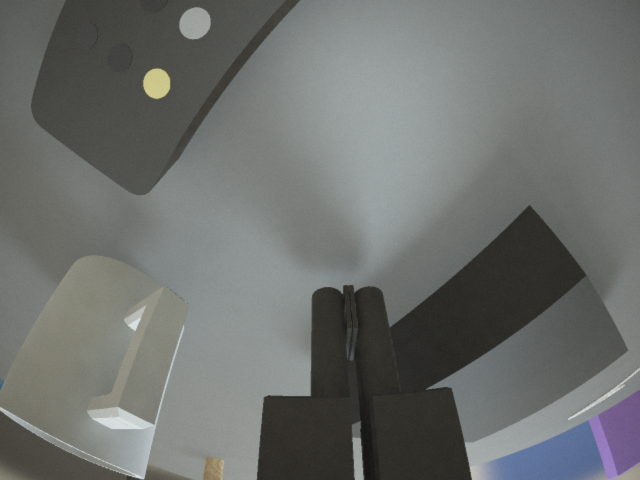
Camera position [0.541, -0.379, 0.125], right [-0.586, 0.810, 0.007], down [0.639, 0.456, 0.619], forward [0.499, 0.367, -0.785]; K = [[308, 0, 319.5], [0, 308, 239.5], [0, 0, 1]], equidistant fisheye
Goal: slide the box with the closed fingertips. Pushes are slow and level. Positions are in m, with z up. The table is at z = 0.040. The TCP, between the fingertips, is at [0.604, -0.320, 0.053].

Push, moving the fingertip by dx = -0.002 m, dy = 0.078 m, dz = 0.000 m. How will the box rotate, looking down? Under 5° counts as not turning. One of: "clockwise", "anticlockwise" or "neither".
neither

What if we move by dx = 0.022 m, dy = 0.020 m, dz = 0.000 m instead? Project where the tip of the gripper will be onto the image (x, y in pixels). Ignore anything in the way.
[350, 345]

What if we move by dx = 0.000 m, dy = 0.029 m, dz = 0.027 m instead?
[413, 384]
